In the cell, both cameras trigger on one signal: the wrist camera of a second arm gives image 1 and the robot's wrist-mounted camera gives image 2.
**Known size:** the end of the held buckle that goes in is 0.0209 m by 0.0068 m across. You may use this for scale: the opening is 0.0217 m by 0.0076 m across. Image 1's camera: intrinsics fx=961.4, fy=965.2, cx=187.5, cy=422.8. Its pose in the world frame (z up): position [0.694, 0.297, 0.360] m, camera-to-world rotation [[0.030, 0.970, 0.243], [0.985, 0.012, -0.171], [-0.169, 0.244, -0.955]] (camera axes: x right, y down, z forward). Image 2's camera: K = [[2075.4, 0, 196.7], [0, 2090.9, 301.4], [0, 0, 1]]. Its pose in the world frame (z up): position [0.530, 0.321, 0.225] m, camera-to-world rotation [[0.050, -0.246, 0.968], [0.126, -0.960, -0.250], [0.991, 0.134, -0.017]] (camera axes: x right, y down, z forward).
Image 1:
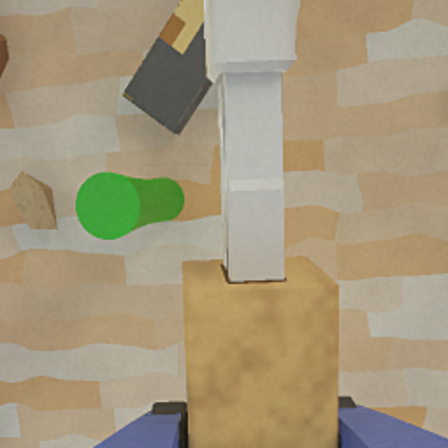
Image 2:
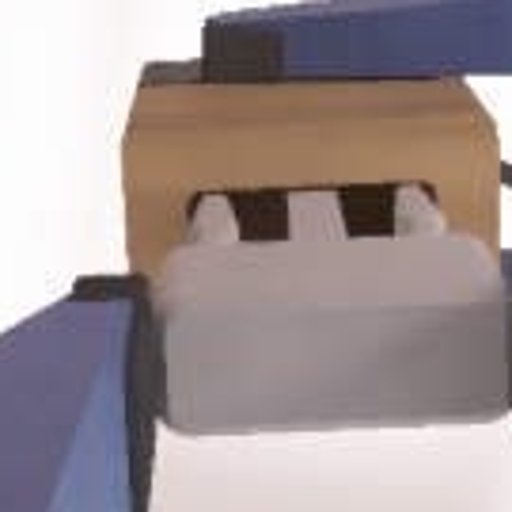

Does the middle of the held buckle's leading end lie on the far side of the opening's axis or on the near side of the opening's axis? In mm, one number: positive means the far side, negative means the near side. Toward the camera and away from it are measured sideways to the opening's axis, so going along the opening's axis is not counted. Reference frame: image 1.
0.0
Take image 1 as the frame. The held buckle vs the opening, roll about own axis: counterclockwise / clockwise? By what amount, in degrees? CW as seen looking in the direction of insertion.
0°
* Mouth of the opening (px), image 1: (251, 272)
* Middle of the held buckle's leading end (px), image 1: (251, 270)
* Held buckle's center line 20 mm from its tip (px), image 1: (248, 112)
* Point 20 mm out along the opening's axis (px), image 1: (248, 113)
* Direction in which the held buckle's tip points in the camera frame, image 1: [0.04, 0.96, 0.28]
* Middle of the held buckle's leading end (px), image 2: (312, 229)
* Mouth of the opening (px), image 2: (312, 229)
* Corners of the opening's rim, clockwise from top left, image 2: (185, 191), (436, 179), (438, 266), (189, 277)
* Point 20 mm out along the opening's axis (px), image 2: (322, 286)
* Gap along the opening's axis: 0.2 mm
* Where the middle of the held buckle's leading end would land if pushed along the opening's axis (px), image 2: (312, 229)
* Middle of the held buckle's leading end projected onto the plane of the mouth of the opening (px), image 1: (251, 272)
